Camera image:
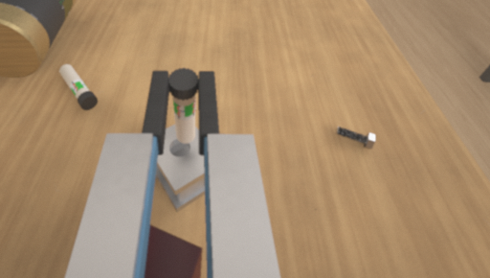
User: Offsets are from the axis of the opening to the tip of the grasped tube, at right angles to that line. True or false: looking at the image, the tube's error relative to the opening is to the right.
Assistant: True

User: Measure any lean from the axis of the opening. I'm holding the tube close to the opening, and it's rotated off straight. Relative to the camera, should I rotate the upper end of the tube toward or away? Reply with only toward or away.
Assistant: away

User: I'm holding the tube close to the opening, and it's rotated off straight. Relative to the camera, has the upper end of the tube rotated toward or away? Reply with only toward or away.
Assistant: toward
